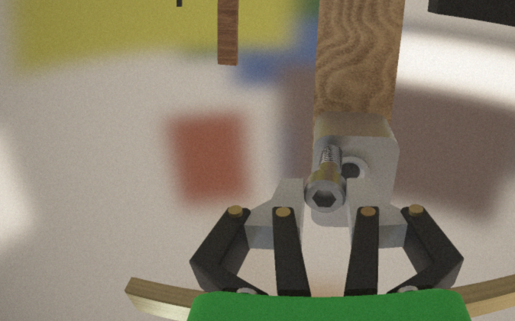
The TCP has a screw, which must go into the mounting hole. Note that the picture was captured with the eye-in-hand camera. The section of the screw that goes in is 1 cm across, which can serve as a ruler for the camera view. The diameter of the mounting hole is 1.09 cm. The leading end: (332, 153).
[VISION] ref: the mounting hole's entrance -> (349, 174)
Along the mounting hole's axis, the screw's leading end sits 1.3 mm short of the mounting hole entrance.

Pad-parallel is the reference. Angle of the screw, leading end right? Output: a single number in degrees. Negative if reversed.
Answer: +6
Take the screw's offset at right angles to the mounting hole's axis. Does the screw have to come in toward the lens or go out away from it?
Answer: out
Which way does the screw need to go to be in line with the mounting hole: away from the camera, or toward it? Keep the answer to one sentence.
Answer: It needs to go away from the camera.
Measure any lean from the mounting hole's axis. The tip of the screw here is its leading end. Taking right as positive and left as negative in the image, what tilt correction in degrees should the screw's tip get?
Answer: -6°
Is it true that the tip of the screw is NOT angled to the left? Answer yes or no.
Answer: yes
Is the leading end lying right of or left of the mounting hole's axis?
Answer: left
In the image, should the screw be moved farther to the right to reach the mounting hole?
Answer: Yes
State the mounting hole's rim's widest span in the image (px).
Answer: 23 px
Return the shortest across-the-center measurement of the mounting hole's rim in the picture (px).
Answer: 19 px
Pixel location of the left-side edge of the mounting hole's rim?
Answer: (337, 175)
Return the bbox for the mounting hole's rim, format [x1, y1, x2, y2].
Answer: [337, 164, 360, 183]
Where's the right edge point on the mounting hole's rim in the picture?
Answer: (360, 173)
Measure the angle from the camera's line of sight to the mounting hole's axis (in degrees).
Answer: 33°
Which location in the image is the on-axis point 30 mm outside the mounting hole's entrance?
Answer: (354, 214)
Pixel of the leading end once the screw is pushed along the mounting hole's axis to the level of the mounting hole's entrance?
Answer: (332, 152)
